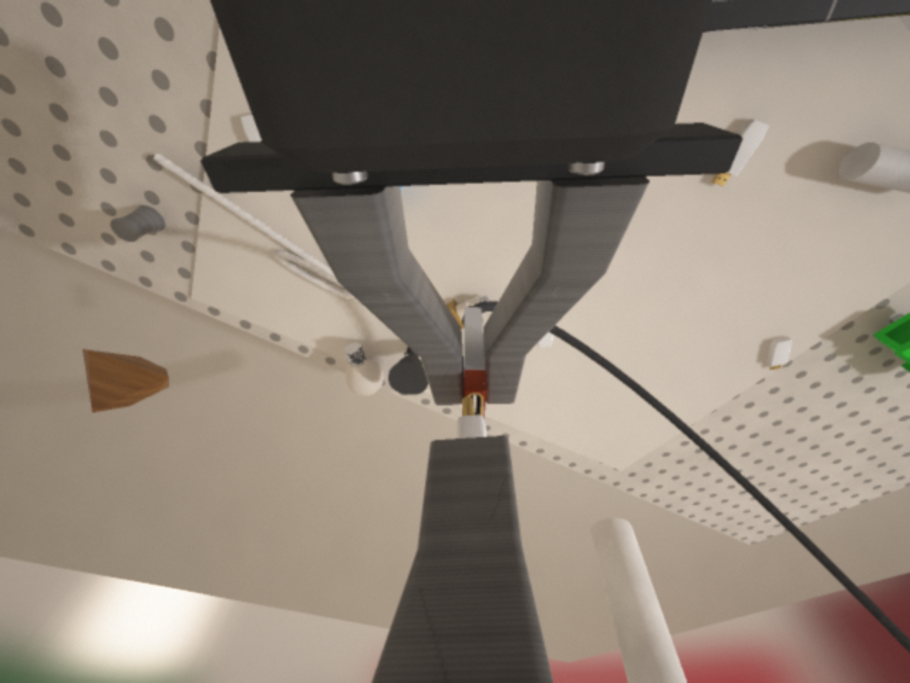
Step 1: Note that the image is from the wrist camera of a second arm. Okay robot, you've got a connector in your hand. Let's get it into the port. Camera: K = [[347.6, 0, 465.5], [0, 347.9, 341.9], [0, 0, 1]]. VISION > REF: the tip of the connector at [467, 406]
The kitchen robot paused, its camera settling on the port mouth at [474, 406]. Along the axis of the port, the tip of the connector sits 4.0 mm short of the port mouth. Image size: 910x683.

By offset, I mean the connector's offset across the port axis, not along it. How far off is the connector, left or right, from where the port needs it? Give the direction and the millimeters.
1.9 mm left
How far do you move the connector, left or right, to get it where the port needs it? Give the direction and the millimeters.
1.9 mm right
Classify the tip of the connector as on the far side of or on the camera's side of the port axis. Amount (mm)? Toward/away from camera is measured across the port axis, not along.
camera's side, 4.3 mm
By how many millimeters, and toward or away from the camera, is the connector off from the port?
4.3 mm toward the camera.
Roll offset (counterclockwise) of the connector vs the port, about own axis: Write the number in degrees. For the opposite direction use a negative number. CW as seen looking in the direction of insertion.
1
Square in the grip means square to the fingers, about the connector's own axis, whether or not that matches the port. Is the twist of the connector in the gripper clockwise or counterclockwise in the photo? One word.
clockwise
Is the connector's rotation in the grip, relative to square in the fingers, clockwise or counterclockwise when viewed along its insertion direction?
Clockwise
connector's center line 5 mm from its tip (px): [469, 424]
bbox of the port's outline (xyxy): [468, 394, 481, 417]
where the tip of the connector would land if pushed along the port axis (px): [467, 394]
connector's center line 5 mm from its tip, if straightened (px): [467, 423]
